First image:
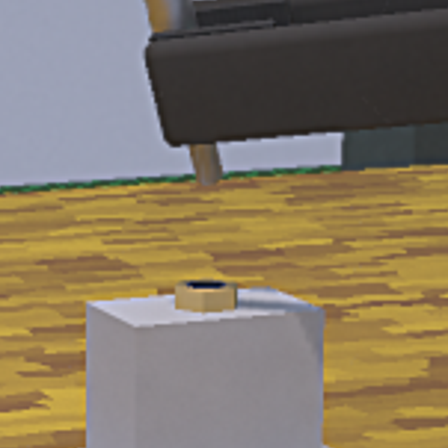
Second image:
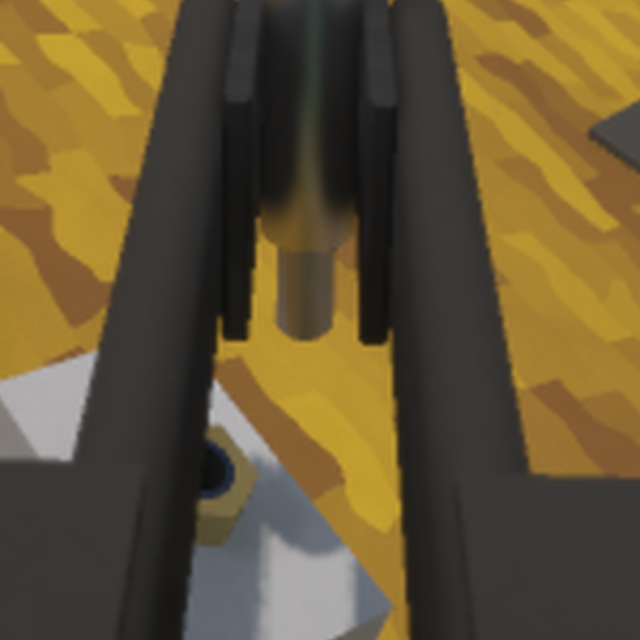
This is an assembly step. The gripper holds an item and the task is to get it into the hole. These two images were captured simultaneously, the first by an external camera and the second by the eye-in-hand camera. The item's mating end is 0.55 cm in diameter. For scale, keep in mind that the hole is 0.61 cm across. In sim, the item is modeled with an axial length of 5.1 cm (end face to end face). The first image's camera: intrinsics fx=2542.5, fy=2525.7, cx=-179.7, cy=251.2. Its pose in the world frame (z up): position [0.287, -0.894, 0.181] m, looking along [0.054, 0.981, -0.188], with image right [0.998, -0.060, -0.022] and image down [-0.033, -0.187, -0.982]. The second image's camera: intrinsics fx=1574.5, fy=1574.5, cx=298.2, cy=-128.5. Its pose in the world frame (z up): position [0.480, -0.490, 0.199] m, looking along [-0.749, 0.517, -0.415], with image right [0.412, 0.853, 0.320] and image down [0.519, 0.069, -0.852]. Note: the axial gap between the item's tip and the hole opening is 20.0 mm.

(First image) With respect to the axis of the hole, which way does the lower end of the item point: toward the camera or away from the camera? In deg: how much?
Away, 15 deg

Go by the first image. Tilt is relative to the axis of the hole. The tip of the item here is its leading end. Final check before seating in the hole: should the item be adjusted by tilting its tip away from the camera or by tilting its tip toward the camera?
It should be adjusted by tilting its tip 15° toward the camera.

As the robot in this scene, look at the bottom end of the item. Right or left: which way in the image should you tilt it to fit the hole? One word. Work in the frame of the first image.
left

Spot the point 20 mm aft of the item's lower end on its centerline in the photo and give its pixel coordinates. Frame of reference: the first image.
(189, 88)

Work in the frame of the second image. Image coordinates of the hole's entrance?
(197, 466)

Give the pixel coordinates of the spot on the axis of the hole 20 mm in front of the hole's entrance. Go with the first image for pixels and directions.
(206, 184)

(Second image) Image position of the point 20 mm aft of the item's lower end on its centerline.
(309, 140)

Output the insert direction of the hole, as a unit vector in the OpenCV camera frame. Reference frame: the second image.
[-0.32, 0.85, 0.41]

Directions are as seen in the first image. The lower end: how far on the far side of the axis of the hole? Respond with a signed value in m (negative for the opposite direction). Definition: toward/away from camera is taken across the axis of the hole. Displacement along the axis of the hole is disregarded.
0.004

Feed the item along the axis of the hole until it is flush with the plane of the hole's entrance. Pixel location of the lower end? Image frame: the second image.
(240, 475)

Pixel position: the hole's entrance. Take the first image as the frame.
(206, 285)

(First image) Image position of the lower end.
(210, 181)

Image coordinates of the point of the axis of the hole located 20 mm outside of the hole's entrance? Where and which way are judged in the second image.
(259, 319)

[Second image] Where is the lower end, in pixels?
(304, 329)

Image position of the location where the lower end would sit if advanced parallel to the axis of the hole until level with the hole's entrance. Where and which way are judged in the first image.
(210, 280)
